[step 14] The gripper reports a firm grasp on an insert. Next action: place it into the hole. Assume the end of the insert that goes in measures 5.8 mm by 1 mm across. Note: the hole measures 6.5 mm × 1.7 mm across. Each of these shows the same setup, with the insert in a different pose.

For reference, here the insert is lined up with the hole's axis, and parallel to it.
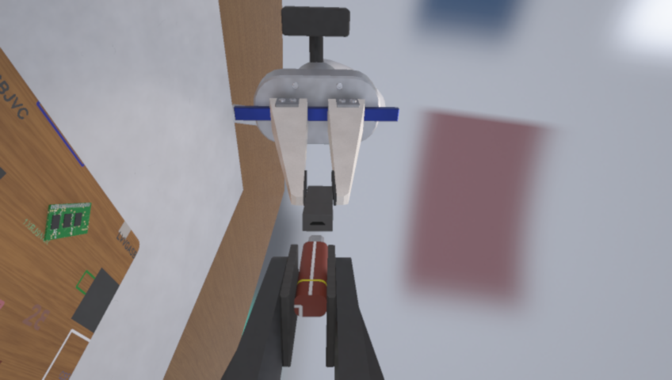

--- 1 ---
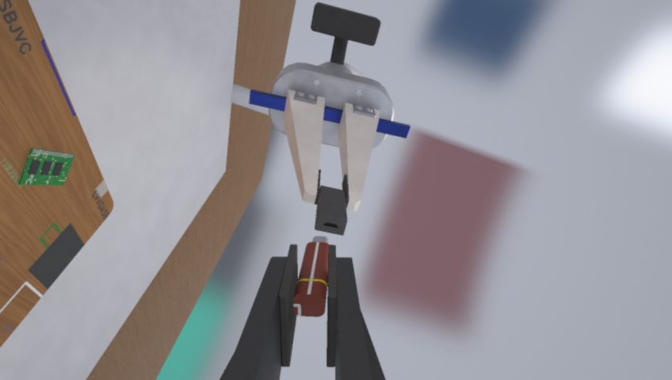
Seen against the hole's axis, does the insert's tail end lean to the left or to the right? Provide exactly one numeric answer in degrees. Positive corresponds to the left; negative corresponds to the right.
2.8

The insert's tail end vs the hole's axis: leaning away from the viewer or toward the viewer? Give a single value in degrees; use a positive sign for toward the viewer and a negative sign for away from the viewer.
0.7

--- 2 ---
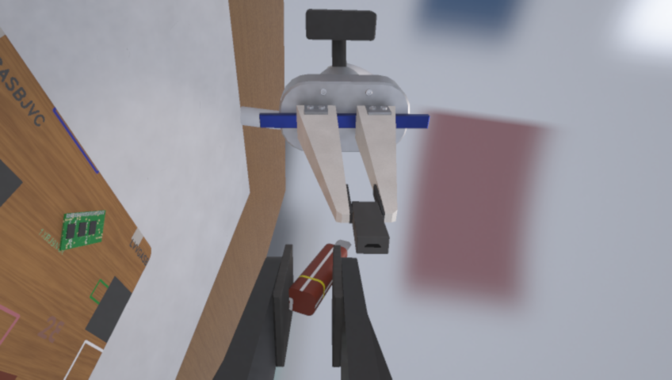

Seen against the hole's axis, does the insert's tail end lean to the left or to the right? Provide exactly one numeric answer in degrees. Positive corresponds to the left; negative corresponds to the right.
18.7

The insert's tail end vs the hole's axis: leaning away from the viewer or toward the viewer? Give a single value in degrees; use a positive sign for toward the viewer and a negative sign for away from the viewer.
6.7
